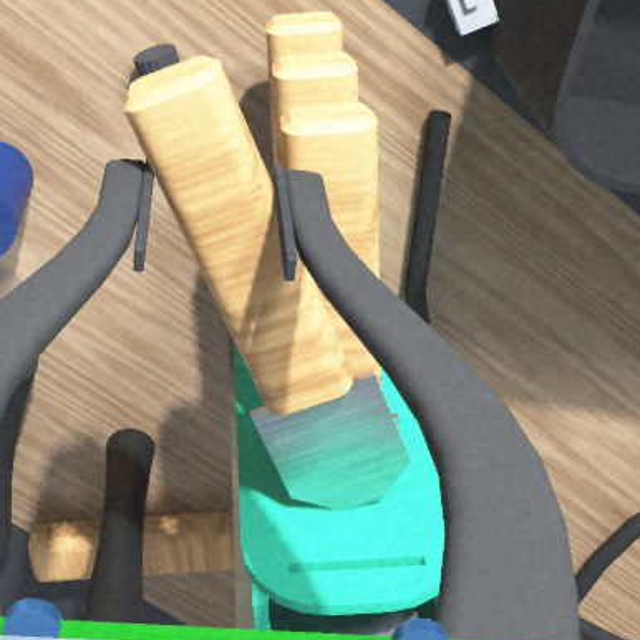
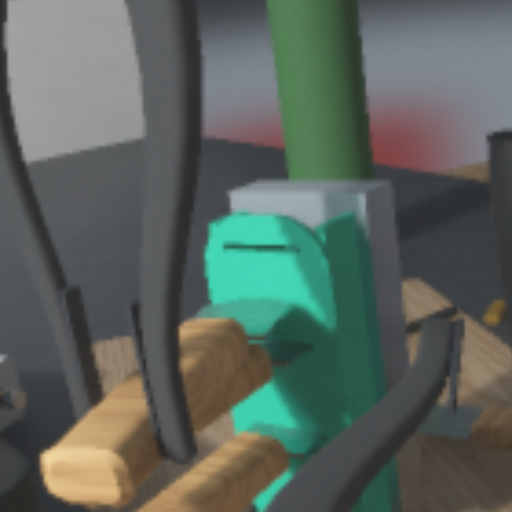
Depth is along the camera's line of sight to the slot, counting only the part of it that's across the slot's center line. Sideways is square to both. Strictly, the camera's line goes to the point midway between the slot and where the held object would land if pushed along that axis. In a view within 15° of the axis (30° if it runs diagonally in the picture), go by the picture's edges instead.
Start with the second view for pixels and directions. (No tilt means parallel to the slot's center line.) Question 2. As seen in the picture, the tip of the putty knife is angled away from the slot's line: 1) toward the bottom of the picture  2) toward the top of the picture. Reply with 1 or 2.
2

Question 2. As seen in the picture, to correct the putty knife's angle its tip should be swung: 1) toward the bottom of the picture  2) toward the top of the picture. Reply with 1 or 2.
1

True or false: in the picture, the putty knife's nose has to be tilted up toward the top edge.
False

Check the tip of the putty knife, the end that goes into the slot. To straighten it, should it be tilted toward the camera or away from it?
Toward the camera

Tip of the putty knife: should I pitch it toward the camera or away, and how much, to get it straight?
Toward, 16°

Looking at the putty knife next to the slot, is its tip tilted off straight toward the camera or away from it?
Its tip is tilted off away from the camera.

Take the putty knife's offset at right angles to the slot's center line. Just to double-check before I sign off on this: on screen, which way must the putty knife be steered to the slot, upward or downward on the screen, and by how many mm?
Upward, 12.8 mm

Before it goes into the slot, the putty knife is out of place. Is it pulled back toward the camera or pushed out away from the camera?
Pushed out

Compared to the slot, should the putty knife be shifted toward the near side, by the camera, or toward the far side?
Toward the near side, 9.3 mm.

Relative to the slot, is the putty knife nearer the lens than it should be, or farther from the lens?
Farther
